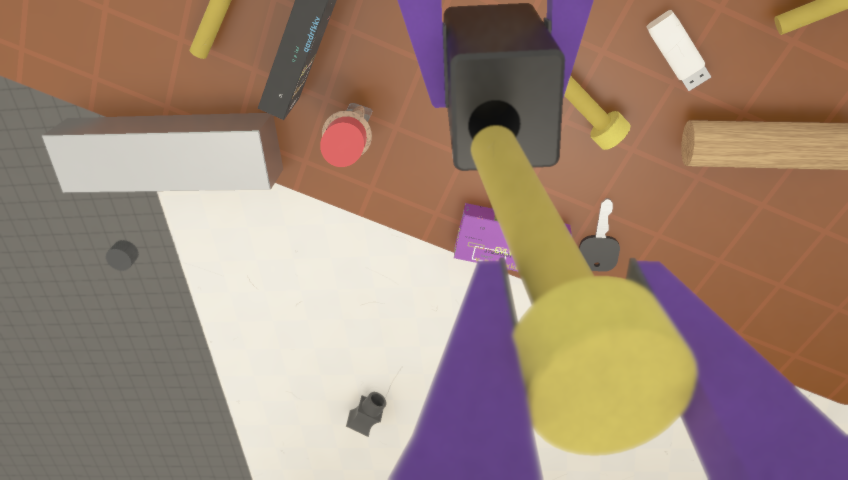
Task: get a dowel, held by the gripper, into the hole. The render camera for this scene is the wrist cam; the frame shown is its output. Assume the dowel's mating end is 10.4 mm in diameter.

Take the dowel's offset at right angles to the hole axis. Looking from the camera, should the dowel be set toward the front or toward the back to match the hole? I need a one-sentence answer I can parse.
It should be set toward the front.
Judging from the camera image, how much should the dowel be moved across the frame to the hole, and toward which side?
1.3 mm toward the right
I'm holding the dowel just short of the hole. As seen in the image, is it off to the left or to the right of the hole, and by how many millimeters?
To the left, 1.3 mm
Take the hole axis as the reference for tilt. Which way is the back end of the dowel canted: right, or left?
It's canted right.
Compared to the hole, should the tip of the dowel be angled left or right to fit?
Right.
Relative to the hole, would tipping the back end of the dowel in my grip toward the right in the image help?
No
